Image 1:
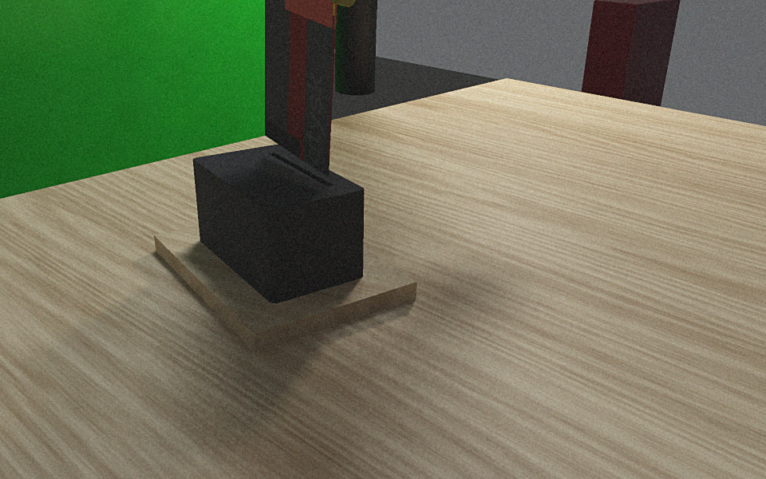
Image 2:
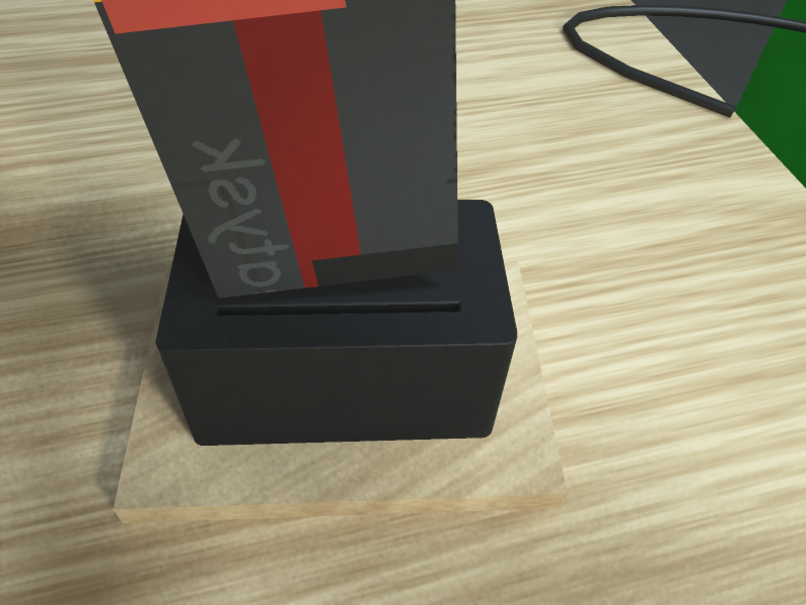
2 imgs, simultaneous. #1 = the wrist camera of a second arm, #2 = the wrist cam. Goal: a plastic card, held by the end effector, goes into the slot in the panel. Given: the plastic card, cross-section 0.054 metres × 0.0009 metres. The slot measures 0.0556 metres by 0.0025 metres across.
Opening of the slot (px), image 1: (299, 168)
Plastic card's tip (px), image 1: (295, 155)
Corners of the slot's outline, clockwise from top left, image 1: (269, 153), (273, 152), (332, 185), (328, 186)
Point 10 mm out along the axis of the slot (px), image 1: (298, 147)
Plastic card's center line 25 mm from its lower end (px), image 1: (296, 103)
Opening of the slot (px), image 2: (339, 308)
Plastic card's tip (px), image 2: (338, 283)
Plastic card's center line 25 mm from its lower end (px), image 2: (321, 199)
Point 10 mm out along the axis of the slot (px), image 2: (337, 279)
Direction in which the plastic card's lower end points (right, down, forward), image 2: [0.07, 0.63, 0.77]
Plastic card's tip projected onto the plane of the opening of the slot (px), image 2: (339, 302)
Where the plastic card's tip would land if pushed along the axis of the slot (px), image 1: (295, 168)

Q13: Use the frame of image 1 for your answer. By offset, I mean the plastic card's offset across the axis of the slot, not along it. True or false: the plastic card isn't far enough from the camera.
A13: True

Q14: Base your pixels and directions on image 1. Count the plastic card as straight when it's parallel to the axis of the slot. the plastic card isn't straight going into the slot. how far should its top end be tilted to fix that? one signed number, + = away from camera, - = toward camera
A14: +5°

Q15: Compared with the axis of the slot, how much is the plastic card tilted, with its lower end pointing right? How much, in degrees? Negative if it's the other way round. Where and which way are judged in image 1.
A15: -3

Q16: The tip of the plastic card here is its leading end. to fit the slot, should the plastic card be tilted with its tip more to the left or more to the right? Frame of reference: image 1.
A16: right

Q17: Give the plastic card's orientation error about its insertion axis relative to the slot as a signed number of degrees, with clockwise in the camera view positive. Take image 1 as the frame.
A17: -3°

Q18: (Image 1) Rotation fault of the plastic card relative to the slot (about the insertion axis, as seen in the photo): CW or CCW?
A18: CCW

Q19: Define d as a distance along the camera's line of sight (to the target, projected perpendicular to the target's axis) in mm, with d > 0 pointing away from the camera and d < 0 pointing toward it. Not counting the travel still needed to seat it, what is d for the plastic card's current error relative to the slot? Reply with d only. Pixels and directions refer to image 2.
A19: 2

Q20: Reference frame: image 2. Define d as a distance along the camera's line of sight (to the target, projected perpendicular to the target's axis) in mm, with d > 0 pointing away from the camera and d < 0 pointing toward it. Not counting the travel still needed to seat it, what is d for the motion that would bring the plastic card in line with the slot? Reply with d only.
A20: -2
